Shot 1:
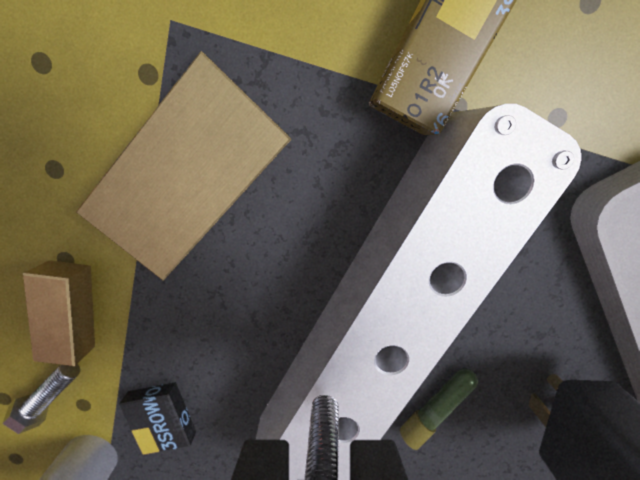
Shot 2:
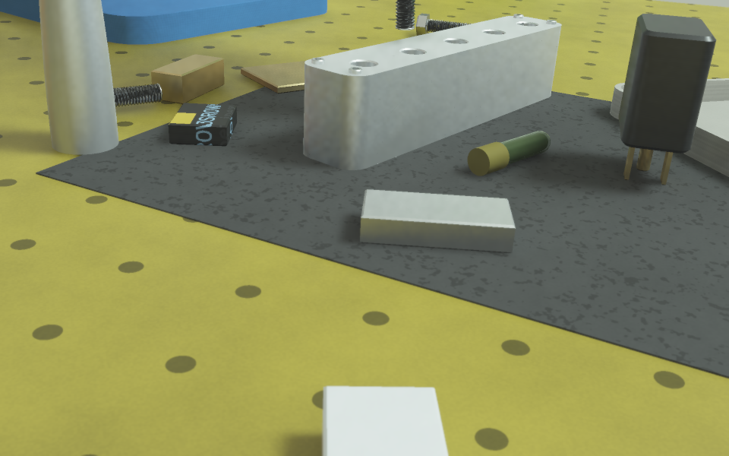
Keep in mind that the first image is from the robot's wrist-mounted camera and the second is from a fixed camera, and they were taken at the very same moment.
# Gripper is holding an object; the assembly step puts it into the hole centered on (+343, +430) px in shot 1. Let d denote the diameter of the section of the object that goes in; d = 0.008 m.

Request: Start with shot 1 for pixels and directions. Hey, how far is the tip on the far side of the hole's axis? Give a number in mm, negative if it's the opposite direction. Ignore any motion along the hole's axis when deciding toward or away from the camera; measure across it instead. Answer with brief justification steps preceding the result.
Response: Shot 1: tip at (324, 405), hole at (343, 430)
Shot 2: tip at (405, 28), hole at (413, 51)
Let g be the gap along the axis, d the offset away from shot 1's camera, and s the offset to the right in shot 1
s ≈ -5.1 mm
In shot 1 it looks -6.5 mm out along the axis: 0.73 g + 0.68 d + 0.02 s = -6.5
In shot 2 it looks 8.7 mm out along the axis: 0.98 g - 0.22 d - 0.02 s = 8.7
Solving: g = 5.4 mm, d = -15.2 mm
Answer: -15.2
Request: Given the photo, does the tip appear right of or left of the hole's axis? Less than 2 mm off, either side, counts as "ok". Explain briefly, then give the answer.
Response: Tip at (324, 405), hole at (343, 430)
Gap along the axis ≈ 5.4 mm
Pushed straight in, it lands at (324, 391)
Its miss has a component of 16.5 px left
Scale that way ≈ 3.22 px/mm
Offset = 16.5 / 3.22 = 5.1 mm
Answer: Left
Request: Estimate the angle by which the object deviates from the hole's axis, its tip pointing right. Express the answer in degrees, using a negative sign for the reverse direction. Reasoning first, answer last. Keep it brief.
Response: Tip at (324, 405)
20 mm back along its center line: (321, 472)
If it were straight, that would be at (326, 472)
The difference has a component of 4.5 px left
At about 4.31 px/mm, that's 4.5 / 4.31 = 1.0 mm
Its back end leans asin(1.0 / 20) = 3° that way, so its tip points right
Answer: 3
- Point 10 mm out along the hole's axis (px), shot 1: (345, 459)
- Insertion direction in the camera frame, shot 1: [0.00, -0.28, 0.96]
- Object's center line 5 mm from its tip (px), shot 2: (405, 15)
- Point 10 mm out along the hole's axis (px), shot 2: (415, 24)
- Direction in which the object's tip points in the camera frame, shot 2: [0.00, 0.91, 0.42]
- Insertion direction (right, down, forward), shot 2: [-0.05, 0.90, 0.43]
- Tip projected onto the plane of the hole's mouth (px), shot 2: (404, 42)
